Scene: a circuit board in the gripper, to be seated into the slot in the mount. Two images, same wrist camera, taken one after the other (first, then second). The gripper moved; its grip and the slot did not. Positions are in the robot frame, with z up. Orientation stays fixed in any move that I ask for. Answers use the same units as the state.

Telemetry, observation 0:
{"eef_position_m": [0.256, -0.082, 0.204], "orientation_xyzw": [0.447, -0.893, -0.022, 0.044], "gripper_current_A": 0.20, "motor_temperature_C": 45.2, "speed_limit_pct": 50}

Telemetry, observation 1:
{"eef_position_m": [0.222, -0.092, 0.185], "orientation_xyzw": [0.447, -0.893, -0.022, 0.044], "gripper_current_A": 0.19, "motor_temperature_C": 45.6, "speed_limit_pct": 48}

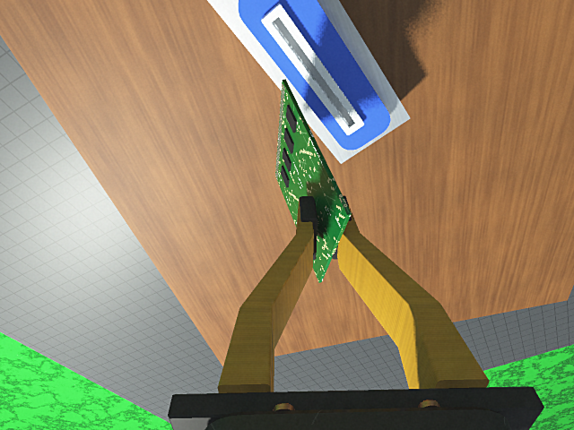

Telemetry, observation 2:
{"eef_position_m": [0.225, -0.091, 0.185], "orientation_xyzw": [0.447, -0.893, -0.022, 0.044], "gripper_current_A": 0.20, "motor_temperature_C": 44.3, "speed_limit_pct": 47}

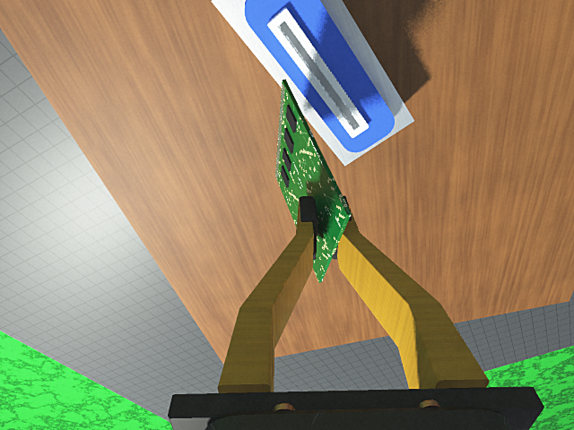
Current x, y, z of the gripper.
[0.225, -0.091, 0.185]

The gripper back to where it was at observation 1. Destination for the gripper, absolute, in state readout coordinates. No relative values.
[0.222, -0.092, 0.185]

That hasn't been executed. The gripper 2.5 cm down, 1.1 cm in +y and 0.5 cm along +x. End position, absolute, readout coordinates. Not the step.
[0.230, -0.080, 0.160]
